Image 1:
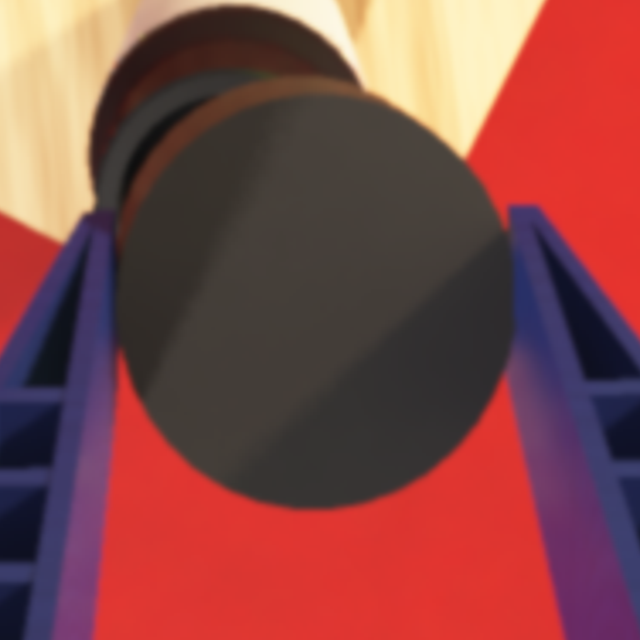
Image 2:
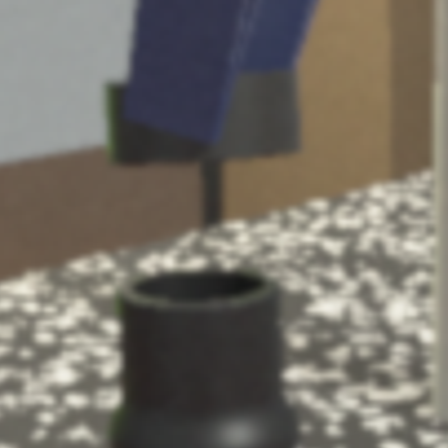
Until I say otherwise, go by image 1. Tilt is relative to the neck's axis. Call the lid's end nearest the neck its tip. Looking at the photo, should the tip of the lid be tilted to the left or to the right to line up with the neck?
To the right.
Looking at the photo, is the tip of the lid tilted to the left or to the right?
To the left.
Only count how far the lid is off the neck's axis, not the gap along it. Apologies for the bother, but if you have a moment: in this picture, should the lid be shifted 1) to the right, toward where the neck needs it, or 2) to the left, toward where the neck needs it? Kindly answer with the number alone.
2
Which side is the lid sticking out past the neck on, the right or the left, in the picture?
right
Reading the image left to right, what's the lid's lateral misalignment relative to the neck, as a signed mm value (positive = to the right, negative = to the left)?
+6.6 mm
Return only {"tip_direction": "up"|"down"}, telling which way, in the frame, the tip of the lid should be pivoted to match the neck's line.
{"tip_direction": "up"}
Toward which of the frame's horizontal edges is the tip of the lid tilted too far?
Toward the bottom edge
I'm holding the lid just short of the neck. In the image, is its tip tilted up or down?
Down
